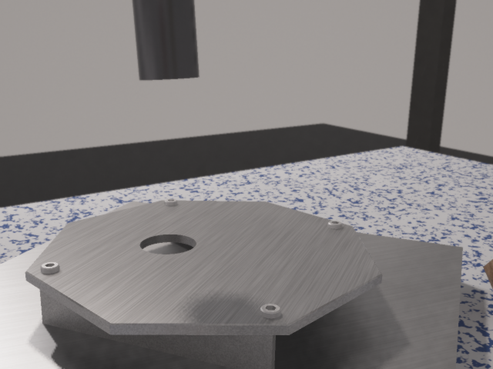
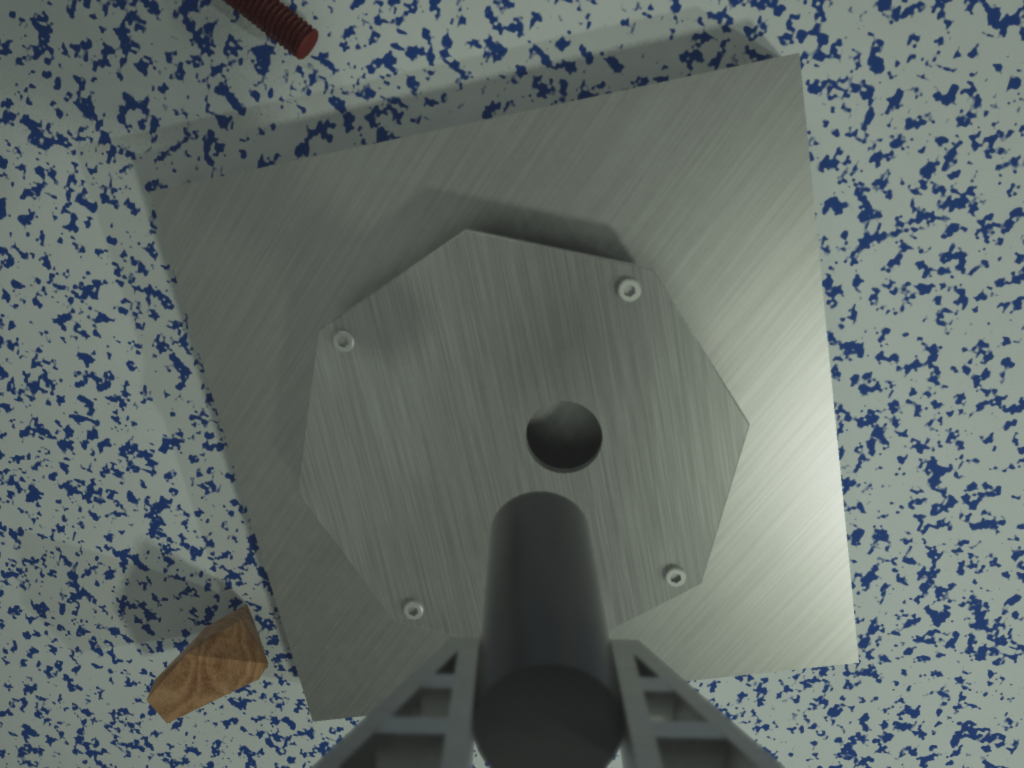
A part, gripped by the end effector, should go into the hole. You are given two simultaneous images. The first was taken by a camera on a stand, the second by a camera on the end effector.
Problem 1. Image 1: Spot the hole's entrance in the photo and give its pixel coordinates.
(168, 243)
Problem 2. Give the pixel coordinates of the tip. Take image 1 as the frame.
(169, 78)
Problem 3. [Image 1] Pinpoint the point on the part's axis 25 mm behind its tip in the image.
(163, 3)
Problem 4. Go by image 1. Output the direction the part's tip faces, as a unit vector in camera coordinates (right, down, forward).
[0.04, 0.97, 0.22]
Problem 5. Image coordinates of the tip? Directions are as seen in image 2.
(539, 538)
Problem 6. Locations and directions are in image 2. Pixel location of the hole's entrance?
(563, 437)
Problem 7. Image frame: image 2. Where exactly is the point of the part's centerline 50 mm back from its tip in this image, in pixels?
(546, 698)
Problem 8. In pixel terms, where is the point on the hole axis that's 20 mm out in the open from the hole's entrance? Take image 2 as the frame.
(561, 464)
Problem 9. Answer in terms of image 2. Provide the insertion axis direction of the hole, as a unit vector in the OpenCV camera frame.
[0.09, -0.28, 0.95]
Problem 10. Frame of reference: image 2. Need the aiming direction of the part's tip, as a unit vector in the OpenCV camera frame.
[0.01, -0.29, 0.96]
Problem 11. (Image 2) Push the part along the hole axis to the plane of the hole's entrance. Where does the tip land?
(553, 433)
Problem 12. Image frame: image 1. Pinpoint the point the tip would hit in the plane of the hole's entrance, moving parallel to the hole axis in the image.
(172, 246)
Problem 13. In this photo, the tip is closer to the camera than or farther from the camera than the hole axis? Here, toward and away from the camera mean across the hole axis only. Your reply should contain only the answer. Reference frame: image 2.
Closer
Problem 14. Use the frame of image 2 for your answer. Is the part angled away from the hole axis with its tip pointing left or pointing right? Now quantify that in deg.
Left, 4.7°
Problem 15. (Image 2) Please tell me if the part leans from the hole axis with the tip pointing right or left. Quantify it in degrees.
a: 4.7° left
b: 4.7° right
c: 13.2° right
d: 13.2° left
a
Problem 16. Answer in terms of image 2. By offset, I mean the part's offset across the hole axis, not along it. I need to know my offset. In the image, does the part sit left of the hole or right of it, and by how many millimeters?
Left of it, 2.9 mm
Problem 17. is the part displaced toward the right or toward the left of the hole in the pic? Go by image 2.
toward the left
